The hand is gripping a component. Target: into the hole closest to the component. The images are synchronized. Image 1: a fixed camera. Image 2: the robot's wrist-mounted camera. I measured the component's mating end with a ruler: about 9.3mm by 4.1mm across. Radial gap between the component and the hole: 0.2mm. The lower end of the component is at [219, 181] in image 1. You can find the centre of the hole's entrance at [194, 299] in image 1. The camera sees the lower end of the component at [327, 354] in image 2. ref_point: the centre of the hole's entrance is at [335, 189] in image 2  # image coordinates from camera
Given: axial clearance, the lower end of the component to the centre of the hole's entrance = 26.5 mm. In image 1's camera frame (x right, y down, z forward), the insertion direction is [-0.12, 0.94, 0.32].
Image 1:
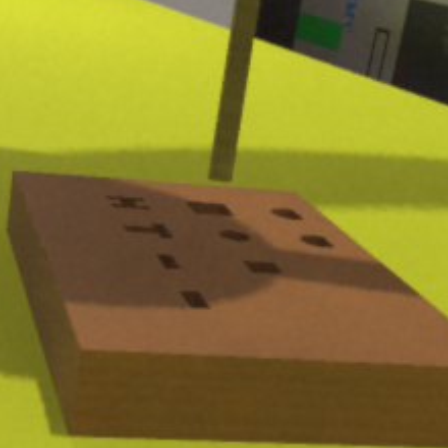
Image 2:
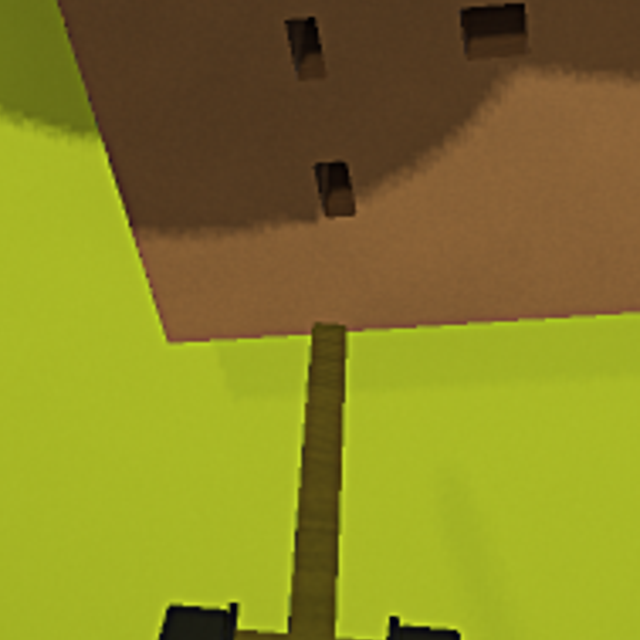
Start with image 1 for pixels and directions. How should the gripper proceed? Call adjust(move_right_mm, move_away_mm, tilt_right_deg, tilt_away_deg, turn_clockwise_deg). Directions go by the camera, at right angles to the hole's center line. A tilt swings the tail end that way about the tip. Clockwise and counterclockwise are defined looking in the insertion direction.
adjust(-0.9, 2.1, 1, -14, -13)
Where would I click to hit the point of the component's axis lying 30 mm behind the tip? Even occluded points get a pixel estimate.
[242, 30]
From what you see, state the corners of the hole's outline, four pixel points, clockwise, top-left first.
[178, 290], [198, 291], [211, 309], [190, 308]
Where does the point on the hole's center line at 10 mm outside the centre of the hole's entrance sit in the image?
[202, 254]
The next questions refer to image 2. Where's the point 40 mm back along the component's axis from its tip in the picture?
[312, 600]
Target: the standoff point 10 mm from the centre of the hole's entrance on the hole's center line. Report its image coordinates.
[330, 243]
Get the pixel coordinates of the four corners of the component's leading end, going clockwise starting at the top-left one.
[316, 323], [343, 325], [337, 385], [311, 383]
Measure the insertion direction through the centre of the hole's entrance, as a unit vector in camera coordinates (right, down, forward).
[0.06, -0.61, 0.79]
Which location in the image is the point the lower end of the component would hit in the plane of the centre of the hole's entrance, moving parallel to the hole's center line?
[339, 202]
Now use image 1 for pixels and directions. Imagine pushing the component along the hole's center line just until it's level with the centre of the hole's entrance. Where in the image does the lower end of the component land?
[198, 303]
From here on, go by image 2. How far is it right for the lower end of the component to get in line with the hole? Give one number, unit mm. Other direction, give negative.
-0.7
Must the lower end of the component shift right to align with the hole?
no
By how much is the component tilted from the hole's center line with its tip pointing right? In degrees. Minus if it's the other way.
-1
